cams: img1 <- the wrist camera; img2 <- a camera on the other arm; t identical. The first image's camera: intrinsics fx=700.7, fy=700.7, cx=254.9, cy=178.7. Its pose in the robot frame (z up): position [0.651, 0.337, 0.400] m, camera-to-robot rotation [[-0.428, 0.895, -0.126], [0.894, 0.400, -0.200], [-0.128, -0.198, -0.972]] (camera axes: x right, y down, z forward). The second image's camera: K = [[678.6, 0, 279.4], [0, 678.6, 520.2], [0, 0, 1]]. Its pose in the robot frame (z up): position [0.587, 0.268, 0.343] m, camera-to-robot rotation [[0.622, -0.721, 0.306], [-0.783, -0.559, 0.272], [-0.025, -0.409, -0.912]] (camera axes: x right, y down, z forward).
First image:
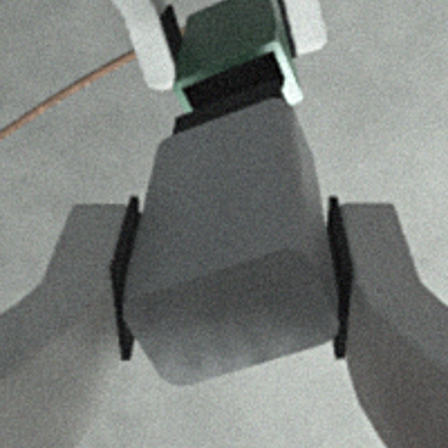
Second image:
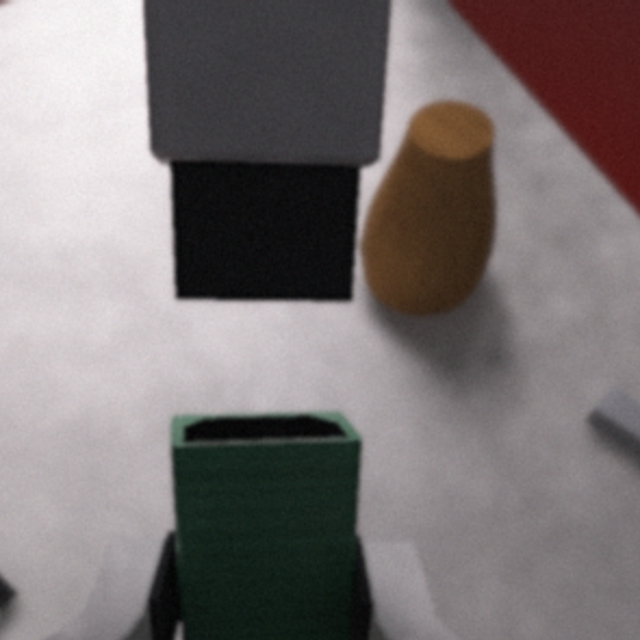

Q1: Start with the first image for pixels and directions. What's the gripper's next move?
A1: Move the held connector 0.8 mm away from the camera. Then guide it straight in.
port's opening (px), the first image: [237, 92]
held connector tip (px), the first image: [237, 121]
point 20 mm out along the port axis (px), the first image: [237, 136]
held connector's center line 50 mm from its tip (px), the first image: [232, 307]
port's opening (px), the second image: [262, 427]
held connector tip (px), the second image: [261, 296]
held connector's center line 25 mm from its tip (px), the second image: [264, 31]
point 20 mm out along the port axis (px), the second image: [262, 254]
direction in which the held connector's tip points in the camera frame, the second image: [-0.02, 0.91, 0.41]
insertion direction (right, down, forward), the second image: [-0.01, 0.91, 0.41]
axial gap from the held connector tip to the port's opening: 15.5 mm
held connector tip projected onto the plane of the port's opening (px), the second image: [261, 429]
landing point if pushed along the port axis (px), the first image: [236, 88]
